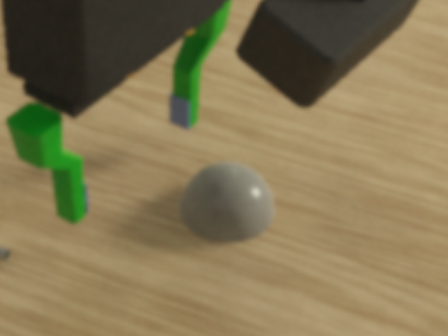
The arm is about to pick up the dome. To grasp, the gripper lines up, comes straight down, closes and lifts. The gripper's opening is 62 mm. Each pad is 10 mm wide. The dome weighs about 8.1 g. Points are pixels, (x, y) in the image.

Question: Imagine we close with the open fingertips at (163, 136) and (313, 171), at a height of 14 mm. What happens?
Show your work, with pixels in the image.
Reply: Way in: clear.
Between the pads: nothing. They close 1 mm to the side of it.
Answer: The fingers miss it, and close on air.
